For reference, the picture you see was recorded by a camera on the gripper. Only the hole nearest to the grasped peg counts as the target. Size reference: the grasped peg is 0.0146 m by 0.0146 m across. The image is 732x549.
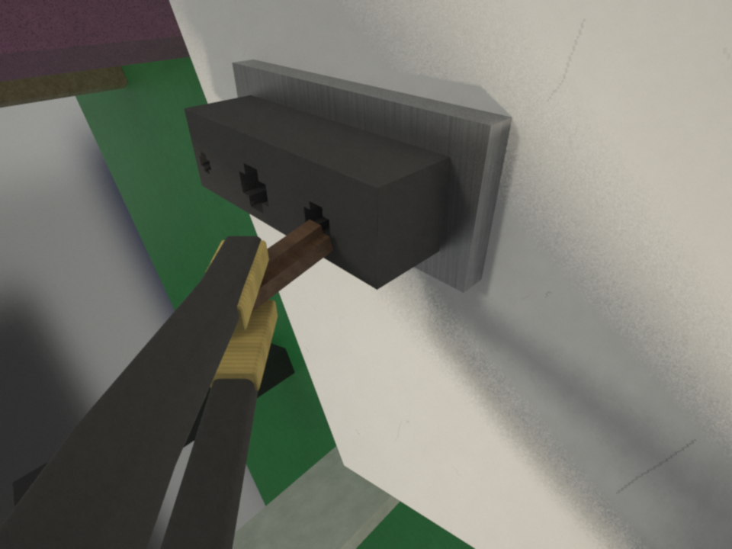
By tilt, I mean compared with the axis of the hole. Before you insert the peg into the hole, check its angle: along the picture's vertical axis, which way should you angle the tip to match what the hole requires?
Down
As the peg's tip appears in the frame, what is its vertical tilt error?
Tip tilted up
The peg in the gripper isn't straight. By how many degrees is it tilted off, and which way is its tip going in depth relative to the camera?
6°, tip toward the camera
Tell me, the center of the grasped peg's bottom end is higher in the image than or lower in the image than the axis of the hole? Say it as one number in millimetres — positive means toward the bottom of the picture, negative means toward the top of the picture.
6
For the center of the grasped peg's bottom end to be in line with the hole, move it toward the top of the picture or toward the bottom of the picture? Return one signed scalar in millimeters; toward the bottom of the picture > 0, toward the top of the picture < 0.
-6
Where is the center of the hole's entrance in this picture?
[316, 222]
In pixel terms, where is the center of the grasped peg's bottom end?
[319, 237]
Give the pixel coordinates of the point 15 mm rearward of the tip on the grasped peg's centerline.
[290, 257]
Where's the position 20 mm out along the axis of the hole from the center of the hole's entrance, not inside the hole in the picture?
[275, 240]
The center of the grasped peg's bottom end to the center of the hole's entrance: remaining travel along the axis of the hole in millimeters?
2 mm
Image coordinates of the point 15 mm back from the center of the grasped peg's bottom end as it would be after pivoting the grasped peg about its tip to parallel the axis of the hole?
[289, 251]
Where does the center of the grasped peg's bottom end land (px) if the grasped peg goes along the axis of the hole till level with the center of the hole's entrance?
[322, 235]
